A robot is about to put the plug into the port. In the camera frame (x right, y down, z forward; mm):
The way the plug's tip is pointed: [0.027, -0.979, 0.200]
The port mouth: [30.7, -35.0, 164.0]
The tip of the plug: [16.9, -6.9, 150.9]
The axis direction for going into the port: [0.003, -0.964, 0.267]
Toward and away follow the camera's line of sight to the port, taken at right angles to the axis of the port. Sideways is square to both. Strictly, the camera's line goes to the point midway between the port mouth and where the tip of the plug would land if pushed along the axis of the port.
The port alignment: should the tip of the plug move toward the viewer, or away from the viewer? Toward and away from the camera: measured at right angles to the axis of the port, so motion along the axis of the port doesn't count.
away
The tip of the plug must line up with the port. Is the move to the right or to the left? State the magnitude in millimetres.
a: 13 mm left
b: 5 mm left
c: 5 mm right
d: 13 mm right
d
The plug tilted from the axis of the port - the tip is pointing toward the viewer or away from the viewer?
toward
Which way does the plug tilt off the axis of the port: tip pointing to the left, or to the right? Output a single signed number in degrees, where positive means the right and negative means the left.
2
